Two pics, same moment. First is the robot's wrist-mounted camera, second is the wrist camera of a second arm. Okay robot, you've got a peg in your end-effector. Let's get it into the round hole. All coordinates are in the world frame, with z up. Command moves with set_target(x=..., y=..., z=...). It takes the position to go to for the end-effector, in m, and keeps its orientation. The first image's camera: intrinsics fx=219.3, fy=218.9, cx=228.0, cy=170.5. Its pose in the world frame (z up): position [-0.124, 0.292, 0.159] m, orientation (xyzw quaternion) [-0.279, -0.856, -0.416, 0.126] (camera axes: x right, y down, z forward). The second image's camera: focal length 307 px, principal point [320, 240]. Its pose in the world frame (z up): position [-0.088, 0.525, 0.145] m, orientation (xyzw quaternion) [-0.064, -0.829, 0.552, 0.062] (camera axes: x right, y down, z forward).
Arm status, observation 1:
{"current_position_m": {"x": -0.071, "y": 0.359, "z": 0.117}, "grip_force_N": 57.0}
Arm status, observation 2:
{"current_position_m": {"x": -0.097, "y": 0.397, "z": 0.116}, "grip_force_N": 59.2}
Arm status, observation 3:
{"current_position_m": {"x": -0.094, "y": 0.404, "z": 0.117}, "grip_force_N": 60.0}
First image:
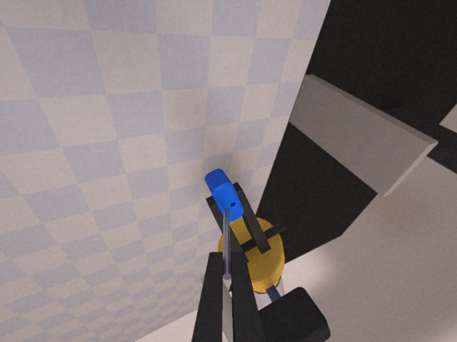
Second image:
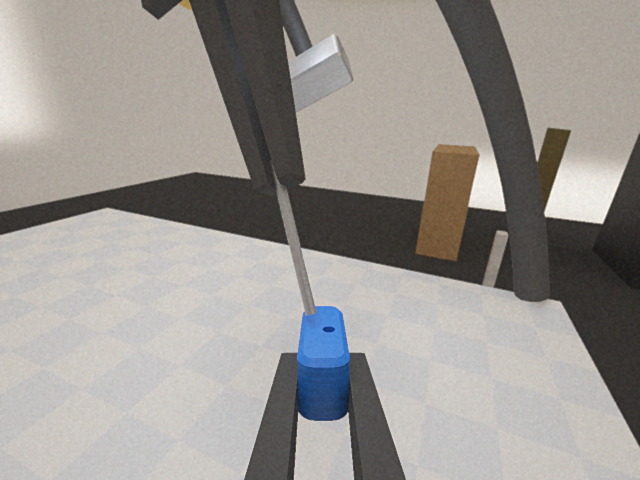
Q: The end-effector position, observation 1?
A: {"x": -0.071, "y": 0.359, "z": 0.117}
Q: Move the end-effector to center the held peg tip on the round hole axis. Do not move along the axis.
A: set_target(x=-0.100, y=0.408, z=0.118)
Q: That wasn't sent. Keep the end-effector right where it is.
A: set_target(x=-0.094, y=0.404, z=0.117)
